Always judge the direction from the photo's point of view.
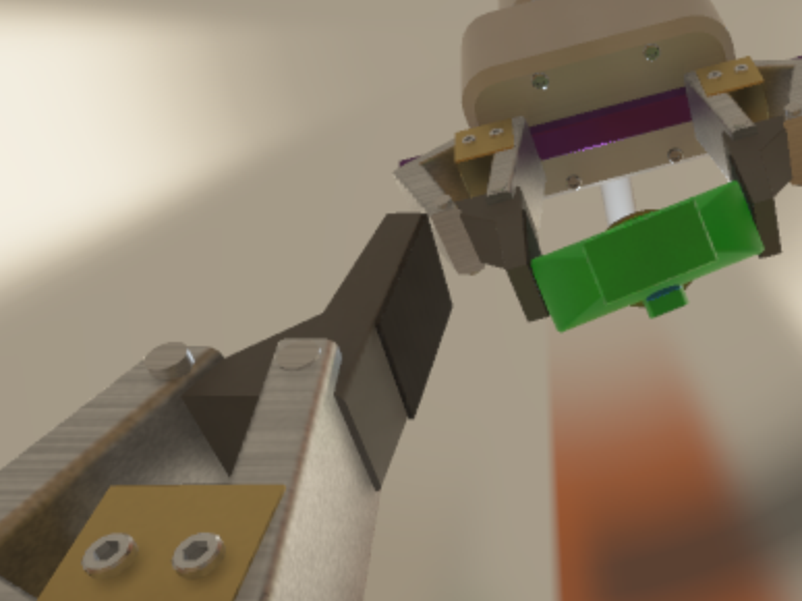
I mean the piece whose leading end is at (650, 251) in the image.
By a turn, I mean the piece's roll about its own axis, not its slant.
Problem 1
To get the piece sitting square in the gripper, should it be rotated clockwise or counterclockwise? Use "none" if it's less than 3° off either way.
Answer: Clockwise
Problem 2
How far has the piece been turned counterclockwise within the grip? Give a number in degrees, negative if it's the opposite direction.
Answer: 6.5
